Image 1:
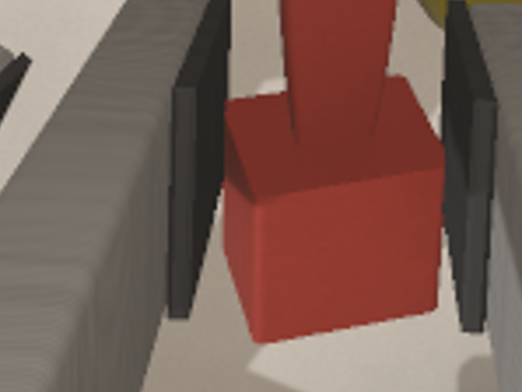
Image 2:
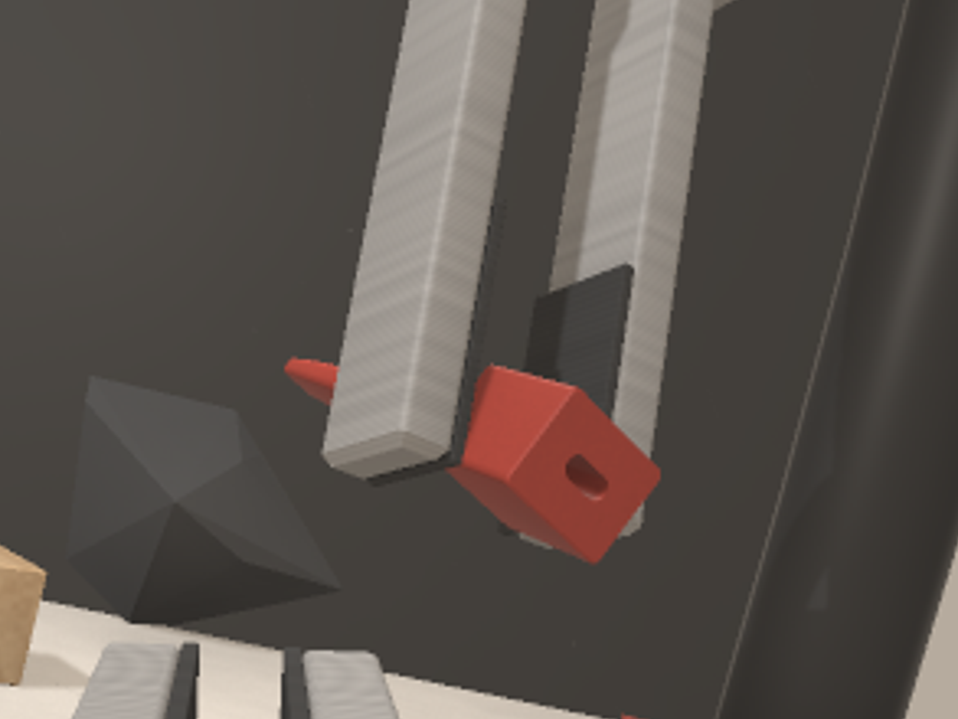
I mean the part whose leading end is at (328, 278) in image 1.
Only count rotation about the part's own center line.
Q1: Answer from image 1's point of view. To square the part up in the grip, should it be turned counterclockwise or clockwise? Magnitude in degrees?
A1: 18° clockwise
